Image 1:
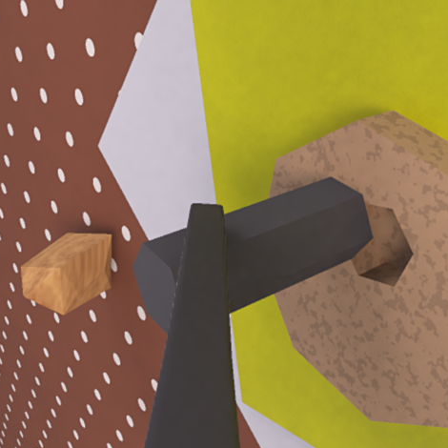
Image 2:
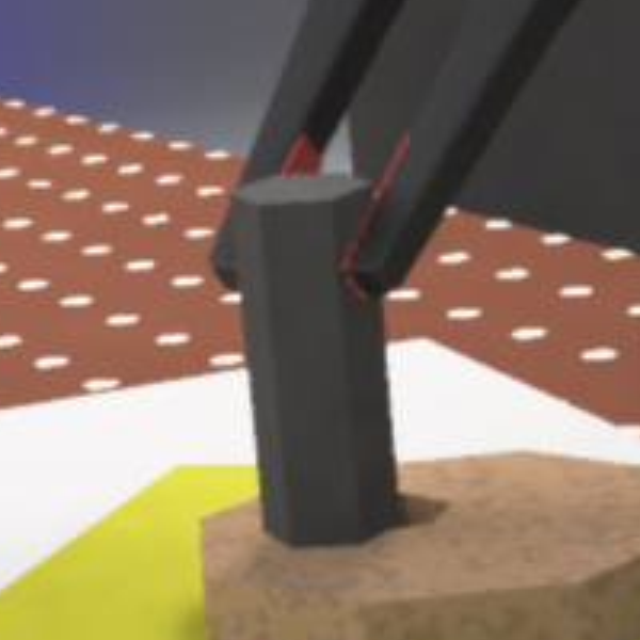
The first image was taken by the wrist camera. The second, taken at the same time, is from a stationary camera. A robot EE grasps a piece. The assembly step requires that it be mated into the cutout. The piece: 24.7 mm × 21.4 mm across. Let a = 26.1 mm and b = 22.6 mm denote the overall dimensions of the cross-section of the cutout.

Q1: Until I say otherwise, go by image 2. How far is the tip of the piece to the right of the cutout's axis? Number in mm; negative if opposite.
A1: -9.2

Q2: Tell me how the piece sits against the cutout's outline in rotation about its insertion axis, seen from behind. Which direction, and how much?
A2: Clockwise, 16 degrees

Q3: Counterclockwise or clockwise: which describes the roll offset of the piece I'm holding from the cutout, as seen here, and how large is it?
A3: Clockwise, 16°.

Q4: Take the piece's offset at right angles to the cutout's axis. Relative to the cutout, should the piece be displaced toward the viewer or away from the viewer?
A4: Away from the viewer

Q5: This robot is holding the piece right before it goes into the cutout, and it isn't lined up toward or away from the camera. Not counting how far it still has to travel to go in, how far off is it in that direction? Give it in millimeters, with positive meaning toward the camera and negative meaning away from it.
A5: +8.5 mm

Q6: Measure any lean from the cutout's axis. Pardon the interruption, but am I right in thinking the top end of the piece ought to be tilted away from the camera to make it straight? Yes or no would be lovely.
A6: Yes

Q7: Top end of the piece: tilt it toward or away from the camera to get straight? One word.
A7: away
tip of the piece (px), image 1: (341, 218)
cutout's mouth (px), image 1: (374, 243)
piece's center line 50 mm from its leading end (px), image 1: (196, 276)
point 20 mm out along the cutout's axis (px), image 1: (323, 266)
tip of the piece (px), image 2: (332, 527)
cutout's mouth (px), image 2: (382, 513)
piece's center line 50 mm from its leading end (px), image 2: (306, 251)
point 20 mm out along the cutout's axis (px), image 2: (373, 405)
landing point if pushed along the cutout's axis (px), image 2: (332, 530)
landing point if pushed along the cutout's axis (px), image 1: (343, 217)
